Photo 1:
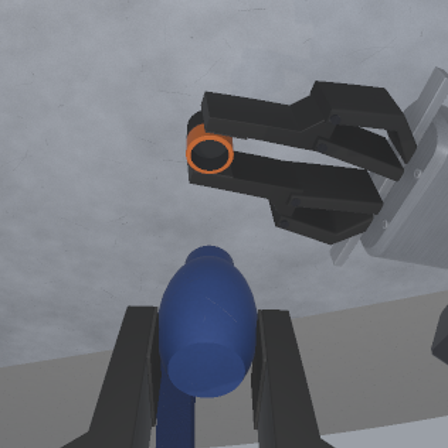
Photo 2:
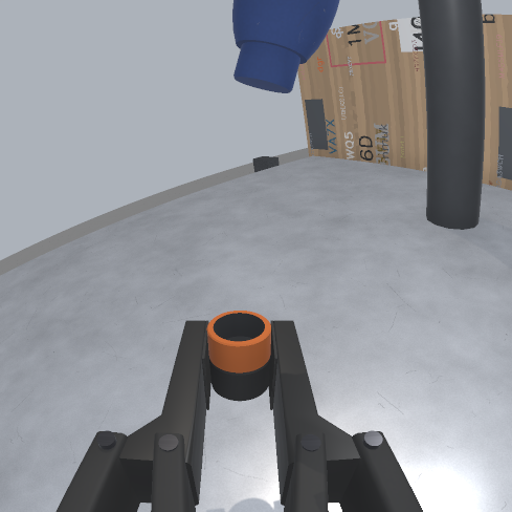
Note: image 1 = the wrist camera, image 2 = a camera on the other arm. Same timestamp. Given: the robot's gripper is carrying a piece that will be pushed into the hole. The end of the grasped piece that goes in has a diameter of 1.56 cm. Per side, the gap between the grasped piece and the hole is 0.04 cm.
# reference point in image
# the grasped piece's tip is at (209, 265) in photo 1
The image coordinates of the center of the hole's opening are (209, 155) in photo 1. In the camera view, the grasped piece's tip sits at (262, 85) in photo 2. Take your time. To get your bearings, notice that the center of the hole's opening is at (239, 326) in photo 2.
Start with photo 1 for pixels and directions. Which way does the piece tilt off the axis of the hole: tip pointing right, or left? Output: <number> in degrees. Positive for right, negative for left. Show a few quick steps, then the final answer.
Tip at (209, 265)
30 mm back along its center line: (207, 324)
If it were straight, that would be at (210, 345)
The difference has a component of 2.2 px left
At about 3.66 px/mm, that's 2.2 / 3.66 = 0.6 mm
Its rear end leans asin(0.6 / 30) = 1° that way, so its tip points right
So: 1
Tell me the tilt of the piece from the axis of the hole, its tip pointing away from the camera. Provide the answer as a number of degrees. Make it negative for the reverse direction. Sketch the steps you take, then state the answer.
If it were straight, the piece would be seen about 48° from end-on
It's seen about 32° from end-on
Its rear end leans 48 - 32 = 16° towards the camera, so its tip points away from the camera
So: 16
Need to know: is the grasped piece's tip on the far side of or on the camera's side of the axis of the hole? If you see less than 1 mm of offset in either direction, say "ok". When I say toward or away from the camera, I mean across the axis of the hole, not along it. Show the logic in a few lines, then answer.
Photo 1: tip at (209, 265), hole at (209, 155)
Photo 2: tip at (262, 85), hole at (239, 326)
Let g be the gap along the axis, d the offset away from photo 1's camera, and s the offset to the right in photo 1
s ≈ -0.7 mm
In photo 1 it looks 34.7 mm out along the axis: 0.58 g + 0.82 d = 34.7
In photo 2 it looks 61.3 mm out along the axis: 0.84 g - 0.14 d - 0.53 s = 61.3
Solving: g = 71.2 mm, d = -8.0 mm
So: camera's side
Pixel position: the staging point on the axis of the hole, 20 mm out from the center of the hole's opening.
(210, 184)
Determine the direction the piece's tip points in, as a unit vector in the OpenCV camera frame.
[0.02, -0.59, 0.81]
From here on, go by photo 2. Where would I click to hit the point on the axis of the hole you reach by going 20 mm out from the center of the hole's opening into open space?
(237, 268)
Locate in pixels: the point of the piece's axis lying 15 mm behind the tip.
(276, 34)
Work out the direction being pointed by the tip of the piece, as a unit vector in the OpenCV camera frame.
[-0.24, 0.87, 0.43]
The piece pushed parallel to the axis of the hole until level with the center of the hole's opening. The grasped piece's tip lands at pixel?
(262, 321)
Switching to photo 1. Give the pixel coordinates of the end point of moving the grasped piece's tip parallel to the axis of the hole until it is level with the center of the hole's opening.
(207, 140)
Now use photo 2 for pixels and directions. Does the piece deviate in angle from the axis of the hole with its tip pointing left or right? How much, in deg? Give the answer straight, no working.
15° left
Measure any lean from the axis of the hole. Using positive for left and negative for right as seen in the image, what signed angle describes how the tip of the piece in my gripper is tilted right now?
15°
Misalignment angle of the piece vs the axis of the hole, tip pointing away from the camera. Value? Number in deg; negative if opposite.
-6
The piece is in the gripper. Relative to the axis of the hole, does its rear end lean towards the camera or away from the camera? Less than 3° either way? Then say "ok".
away
